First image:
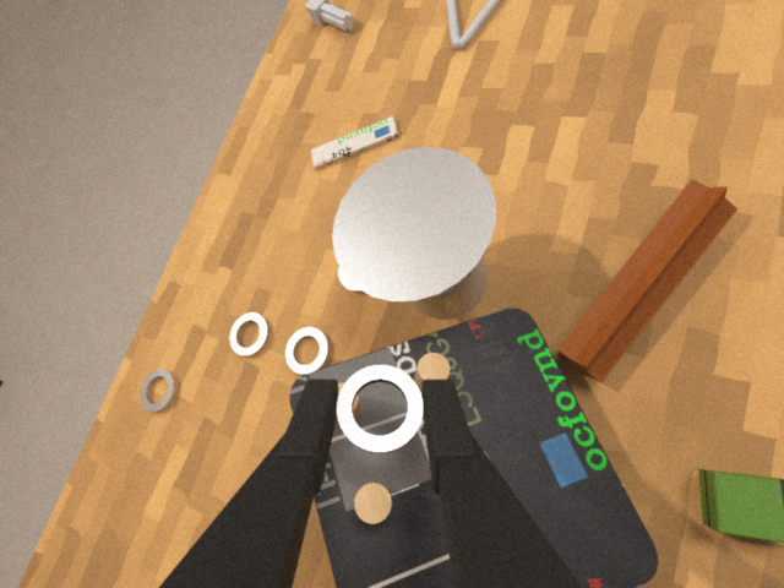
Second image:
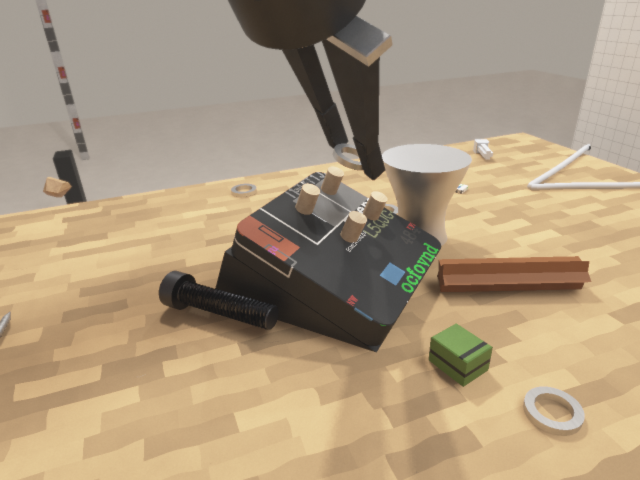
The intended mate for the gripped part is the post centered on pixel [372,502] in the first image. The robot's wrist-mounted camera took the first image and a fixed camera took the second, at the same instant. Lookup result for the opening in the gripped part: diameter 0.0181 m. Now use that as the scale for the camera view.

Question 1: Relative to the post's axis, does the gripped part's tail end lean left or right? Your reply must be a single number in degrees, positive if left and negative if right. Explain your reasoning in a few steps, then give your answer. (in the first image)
Leading end at (380, 409)
10 mm back along its center line: (379, 402)
If it were straight, that would be at (380, 402)
The difference has a component of 0.7 px left
At about 3.28 px/mm, that's 0.7 / 3.28 = 0.2 mm
Its tail end leans asin(0.2 / 10) = 1° that way, so its leading end points right
Final answer: 1

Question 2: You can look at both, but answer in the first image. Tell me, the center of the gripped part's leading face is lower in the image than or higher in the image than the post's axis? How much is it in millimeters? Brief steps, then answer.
Leading end at (380, 409), post at (372, 502)
Gap along the axis ≈ 21.1 mm
Pushed straight on, it lands at (380, 421)
Its miss has a component of 81.4 px up in the image
Scale that way ≈ 2.98 px/mm
Offset = 81.4 / 2.98 = 27.3 mm
Final answer: 27.3 mm higher
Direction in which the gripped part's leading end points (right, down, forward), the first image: [0.00, 0.43, 0.90]
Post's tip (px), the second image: (311, 189)
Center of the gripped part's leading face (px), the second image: (351, 159)
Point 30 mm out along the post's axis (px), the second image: (324, 151)
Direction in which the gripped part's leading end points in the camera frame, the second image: [-0.29, 0.75, 0.59]
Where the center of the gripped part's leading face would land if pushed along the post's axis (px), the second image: (341, 184)
